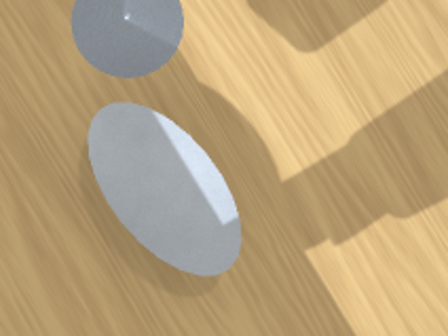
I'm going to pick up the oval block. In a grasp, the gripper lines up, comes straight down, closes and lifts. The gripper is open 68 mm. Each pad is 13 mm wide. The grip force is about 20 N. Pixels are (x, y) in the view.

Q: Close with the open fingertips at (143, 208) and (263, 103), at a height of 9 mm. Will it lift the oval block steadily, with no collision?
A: No
